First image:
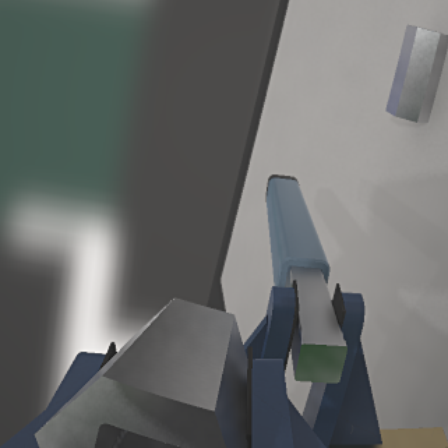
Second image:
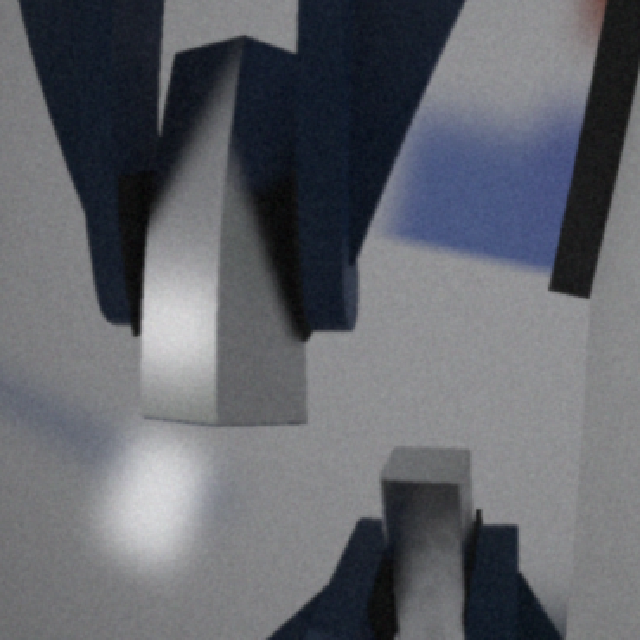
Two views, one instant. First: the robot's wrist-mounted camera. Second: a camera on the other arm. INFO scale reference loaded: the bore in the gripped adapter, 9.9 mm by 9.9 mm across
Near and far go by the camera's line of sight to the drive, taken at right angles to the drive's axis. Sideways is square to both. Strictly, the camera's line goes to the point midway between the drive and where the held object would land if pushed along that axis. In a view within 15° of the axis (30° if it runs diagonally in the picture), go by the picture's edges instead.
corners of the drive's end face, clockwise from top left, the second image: (395, 445), (471, 448), (462, 483), (376, 478)
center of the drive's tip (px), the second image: (426, 463)
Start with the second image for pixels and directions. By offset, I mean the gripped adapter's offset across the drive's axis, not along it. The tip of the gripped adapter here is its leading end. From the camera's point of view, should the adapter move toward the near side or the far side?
Toward the near side.
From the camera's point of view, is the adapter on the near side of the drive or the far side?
The far side.
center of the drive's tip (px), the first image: (320, 364)
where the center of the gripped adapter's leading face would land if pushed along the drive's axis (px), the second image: (232, 441)
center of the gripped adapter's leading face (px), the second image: (229, 418)
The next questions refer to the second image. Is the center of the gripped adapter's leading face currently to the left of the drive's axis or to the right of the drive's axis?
left
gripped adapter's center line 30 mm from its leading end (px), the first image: (163, 415)
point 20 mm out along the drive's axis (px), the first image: (334, 427)
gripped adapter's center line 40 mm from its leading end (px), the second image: (243, 117)
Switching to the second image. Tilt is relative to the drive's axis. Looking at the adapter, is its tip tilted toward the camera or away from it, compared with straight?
toward
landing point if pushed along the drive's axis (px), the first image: (193, 345)
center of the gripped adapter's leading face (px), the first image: (191, 353)
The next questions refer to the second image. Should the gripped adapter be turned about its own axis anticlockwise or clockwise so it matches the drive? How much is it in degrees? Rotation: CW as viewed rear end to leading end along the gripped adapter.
anticlockwise, 8 deg
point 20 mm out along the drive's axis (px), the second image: (419, 294)
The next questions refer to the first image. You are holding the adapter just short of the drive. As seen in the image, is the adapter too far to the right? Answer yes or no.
No
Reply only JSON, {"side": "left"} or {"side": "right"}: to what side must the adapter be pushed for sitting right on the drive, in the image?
{"side": "right"}
